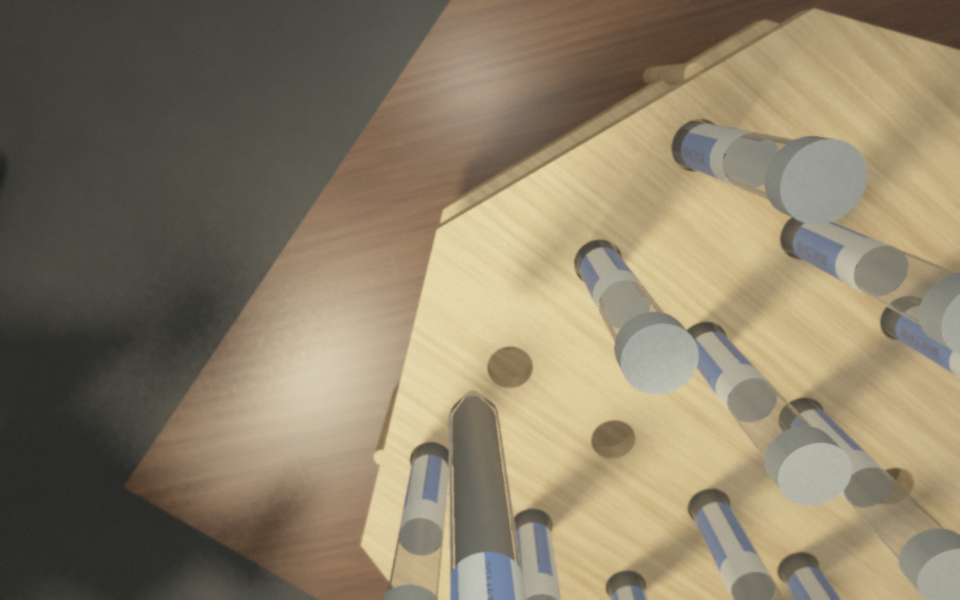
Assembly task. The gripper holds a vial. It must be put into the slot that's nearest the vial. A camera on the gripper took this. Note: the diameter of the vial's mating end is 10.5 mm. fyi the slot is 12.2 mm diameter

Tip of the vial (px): [472, 395]
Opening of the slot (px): [510, 367]
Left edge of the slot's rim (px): [487, 368]
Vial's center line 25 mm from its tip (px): [477, 463]
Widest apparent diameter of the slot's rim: 46 px
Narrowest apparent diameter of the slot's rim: 41 px
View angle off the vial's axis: 30°
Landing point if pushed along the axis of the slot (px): [473, 345]
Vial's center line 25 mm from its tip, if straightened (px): [469, 457]
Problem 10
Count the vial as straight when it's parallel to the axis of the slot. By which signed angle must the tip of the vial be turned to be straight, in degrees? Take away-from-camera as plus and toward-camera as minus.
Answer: +3°
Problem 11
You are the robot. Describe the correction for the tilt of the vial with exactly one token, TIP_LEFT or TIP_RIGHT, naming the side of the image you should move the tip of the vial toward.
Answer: TIP_RIGHT
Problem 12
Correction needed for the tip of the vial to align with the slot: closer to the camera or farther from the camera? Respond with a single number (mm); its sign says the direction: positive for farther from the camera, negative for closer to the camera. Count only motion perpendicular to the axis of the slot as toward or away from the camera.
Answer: 6.5
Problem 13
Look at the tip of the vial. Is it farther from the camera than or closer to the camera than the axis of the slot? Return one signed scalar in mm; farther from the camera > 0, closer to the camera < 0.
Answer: -6.5
